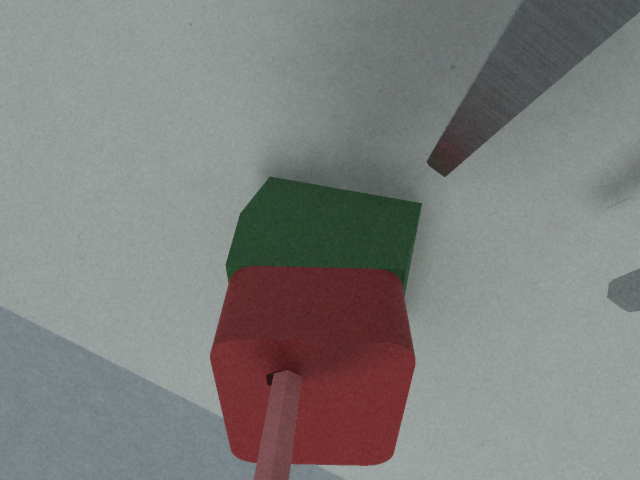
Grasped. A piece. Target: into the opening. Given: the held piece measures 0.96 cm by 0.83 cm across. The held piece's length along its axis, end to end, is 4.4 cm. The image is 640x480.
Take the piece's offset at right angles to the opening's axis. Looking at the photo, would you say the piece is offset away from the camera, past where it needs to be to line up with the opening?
No
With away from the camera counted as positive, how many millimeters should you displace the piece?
2 mm
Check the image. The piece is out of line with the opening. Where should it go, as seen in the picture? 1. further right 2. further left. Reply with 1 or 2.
2
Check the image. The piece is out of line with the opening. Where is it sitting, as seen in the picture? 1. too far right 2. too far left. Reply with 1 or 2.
1
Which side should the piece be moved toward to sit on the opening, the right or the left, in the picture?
left
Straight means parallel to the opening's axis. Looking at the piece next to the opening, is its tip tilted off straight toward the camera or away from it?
Its tip is tilted off away from the camera.
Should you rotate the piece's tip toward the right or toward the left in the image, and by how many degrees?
Toward the left, 3°
